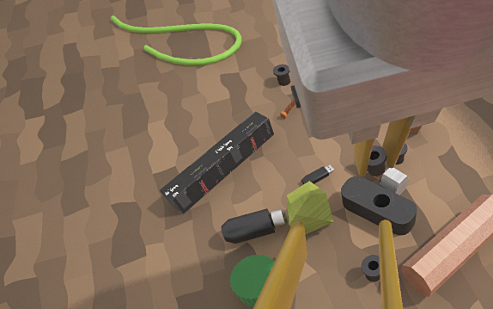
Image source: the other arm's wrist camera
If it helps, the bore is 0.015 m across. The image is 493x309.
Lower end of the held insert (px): (376, 168)
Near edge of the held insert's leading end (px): (376, 176)
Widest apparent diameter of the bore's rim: 17 px
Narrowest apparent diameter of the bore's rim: 14 px
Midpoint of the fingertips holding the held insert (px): (373, 160)
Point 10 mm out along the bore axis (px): (381, 193)
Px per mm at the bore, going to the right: 1.1
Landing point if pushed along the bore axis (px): (377, 198)
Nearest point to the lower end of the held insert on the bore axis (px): (381, 171)
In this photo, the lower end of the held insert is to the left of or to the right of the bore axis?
Left
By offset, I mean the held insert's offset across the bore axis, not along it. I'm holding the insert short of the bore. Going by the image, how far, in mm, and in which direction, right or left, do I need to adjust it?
3.9 mm, right
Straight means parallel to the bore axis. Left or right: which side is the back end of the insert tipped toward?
Left
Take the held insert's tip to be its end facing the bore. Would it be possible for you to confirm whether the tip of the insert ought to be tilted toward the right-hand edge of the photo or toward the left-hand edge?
It ought to be tilted toward the left-hand edge.
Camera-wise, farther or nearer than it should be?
Farther
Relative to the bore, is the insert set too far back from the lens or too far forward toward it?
Too far back from the lens, 2.9 mm.
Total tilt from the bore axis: 7 degrees
